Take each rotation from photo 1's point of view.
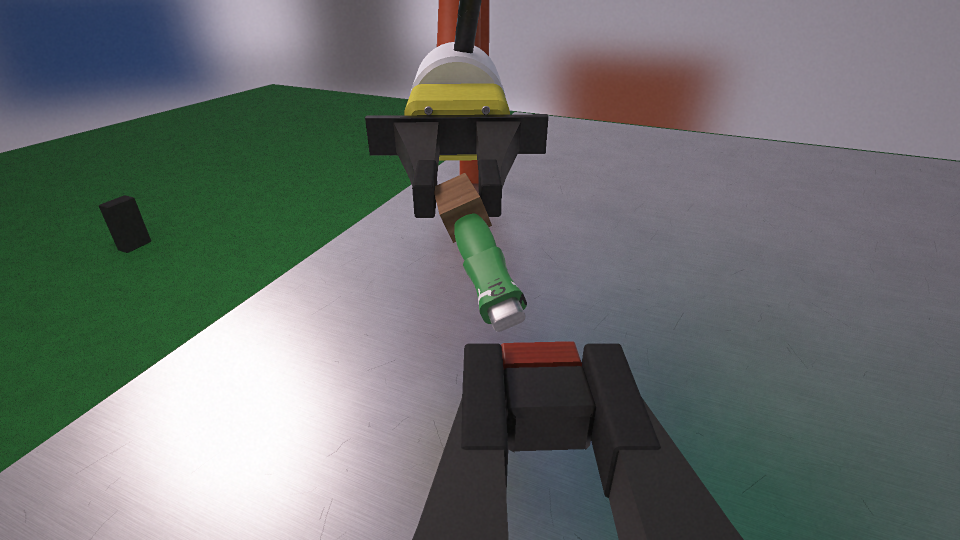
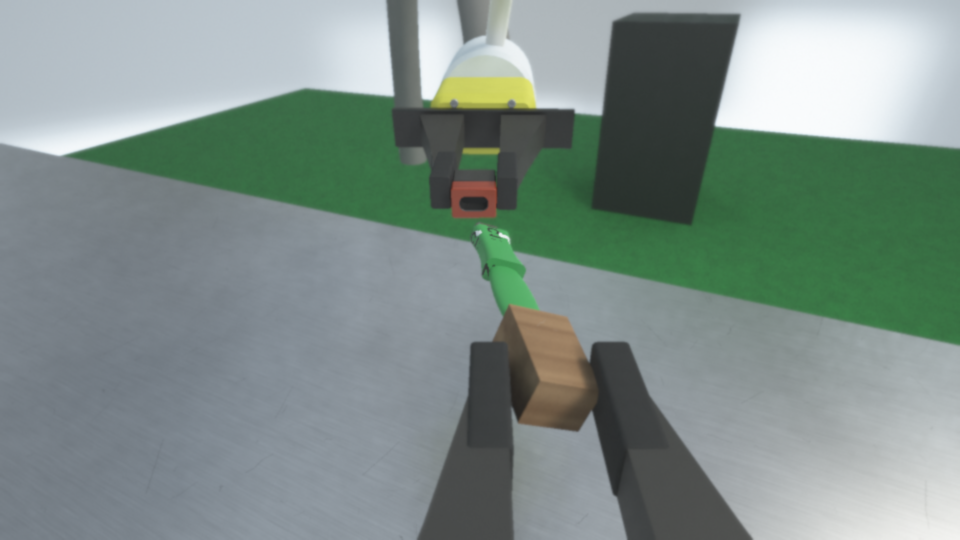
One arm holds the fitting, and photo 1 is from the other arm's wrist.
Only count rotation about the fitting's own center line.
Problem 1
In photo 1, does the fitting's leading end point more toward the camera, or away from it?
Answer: Toward

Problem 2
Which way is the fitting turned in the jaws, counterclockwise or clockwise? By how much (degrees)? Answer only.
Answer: Counterclockwise, 20.8°
